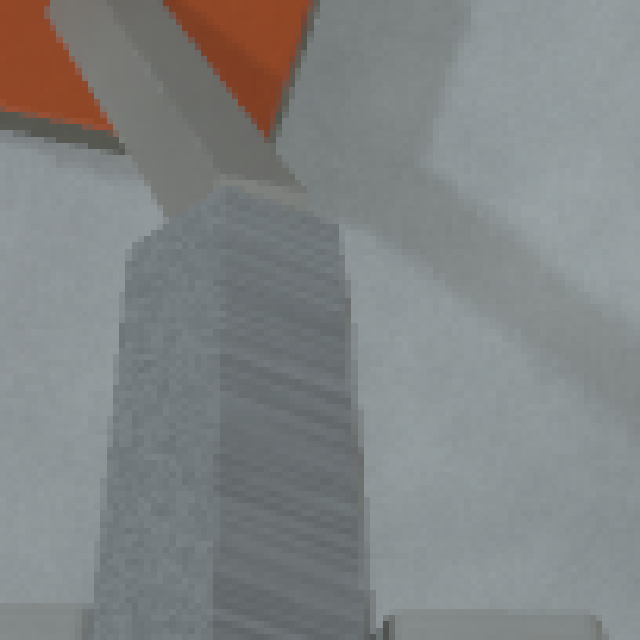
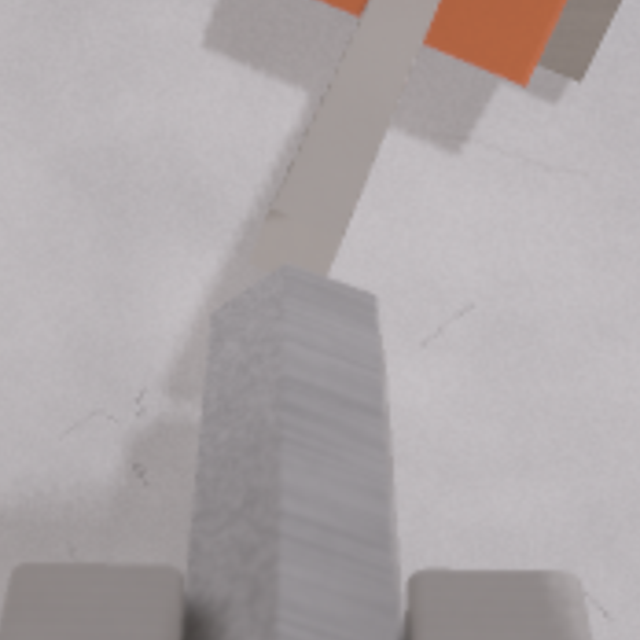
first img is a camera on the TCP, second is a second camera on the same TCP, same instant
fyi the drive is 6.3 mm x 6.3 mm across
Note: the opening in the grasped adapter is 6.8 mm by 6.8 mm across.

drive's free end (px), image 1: [250, 229]
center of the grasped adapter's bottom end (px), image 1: [241, 286]
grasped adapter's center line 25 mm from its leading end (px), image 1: [238, 561]
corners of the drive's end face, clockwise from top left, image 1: [218, 173], [310, 193], [281, 283], [189, 265]
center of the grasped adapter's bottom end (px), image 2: [299, 342]
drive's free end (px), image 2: [294, 251]
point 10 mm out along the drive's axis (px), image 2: [259, 331]
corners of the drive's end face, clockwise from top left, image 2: [269, 207], [343, 238], [319, 294], [247, 263]
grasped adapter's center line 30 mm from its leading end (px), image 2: [296, 620]
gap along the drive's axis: 9.7 mm
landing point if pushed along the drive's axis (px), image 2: [331, 263]
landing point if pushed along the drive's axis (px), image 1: [203, 224]
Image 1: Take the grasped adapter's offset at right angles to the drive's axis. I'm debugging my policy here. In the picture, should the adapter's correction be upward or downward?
Downward
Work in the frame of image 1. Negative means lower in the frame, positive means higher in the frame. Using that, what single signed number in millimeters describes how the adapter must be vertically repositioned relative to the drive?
-0.6 mm
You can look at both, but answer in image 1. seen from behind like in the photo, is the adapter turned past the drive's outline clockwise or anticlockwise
clockwise
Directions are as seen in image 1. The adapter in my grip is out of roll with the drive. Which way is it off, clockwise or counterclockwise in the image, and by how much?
Clockwise, by 4°.
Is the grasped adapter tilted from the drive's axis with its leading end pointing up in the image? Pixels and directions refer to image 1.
yes
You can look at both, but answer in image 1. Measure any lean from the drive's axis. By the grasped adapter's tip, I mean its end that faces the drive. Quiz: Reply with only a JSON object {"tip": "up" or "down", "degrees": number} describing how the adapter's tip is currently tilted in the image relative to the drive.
{"tip": "up", "degrees": 8}
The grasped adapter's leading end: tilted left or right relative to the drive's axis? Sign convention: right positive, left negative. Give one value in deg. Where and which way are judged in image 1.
15
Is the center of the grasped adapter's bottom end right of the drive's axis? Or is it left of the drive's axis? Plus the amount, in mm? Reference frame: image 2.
right, 3.1 mm
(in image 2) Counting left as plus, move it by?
3.1 mm
